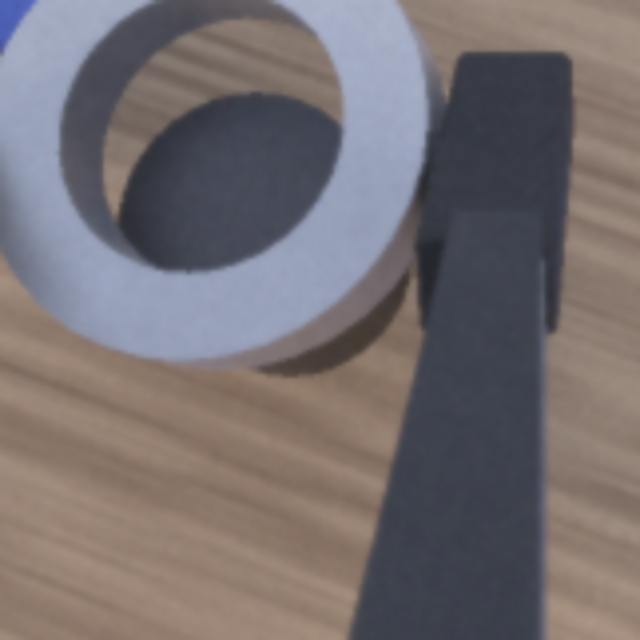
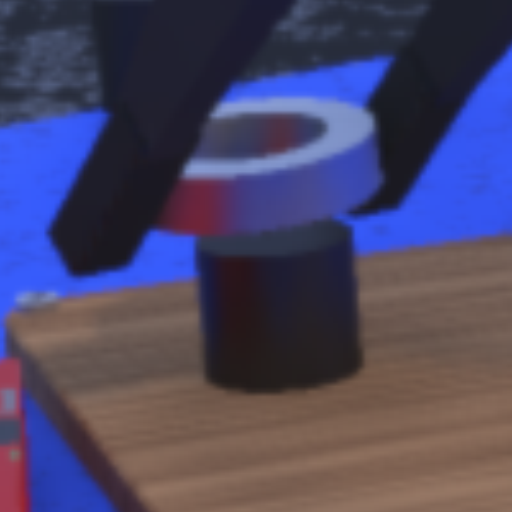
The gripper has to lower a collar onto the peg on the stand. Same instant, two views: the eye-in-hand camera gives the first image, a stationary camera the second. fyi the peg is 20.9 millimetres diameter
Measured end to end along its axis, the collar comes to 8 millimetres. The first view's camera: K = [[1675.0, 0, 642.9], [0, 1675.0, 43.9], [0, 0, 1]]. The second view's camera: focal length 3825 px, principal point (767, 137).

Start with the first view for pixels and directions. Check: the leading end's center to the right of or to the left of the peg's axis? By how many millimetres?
right, 0.1 mm

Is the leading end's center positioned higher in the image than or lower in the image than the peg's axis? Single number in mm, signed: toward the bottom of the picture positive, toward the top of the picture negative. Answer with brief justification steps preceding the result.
Leading end at (236, 150), peg at (246, 217)
Gap along the axis ≈ 4.8 mm
Pushed straight on, it lands at (252, 165)
Its miss has a component of 52.1 px toward the top of the picture
Scale that way ≈ 12.23 px/mm
Offset = 52.1 / 12.23 = 4.3 mm
Answer: -4.3

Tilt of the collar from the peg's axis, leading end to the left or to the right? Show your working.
Leading end at (236, 150)
10 mm back along its center line: (191, 120)
If it were straight, that would be at (201, 116)
The difference has a component of 9.3 px to the left
At about 13.75 px/mm, that's 9.3 / 13.75 = 0.7 mm
Its back end leans asin(0.7 / 10) = 4° that way, so its leading end points to the right
Answer: right

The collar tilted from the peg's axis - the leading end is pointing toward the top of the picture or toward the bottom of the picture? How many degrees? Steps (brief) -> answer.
Leading end at (236, 150)
10 mm back along its center line: (191, 120)
If it were straight, that would be at (201, 116)
The difference has a component of 4.0 px toward the bottom of the picture
At about 13.41 px/mm, that's 4.0 / 13.41 = 0.3 mm
Its back end leans asin(0.3 / 10) = 2° that way, so its leading end points toward the top of the picture
Answer: up, 2 degrees
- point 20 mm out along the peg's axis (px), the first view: (173, 156)
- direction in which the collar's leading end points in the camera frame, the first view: [0.09, 0.28, 0.96]
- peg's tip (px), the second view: (273, 235)
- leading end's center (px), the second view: (253, 194)
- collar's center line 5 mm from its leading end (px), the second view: (248, 158)
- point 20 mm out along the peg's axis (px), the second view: (262, 86)
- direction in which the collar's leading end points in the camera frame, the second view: [0.07, 0.95, 0.30]
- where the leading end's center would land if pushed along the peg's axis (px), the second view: (255, 230)
